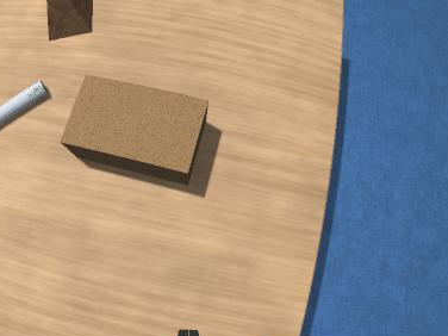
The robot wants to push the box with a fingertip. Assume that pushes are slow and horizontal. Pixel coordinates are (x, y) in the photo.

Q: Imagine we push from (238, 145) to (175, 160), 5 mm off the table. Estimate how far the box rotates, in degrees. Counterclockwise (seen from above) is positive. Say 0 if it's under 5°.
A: -11

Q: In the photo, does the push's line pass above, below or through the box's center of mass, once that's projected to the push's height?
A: Below it

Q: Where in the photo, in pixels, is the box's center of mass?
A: (137, 129)

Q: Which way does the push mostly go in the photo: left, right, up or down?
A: left
